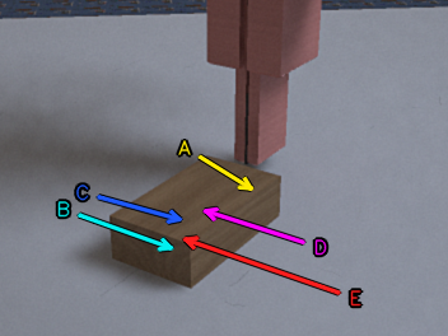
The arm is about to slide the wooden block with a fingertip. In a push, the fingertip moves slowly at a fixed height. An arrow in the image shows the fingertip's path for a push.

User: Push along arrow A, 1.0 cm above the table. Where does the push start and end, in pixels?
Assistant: From [200, 157] to [250, 188]

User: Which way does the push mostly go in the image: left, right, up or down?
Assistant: right

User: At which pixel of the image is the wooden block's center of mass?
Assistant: [199, 215]

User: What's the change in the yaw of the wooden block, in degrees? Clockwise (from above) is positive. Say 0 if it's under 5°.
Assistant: 38
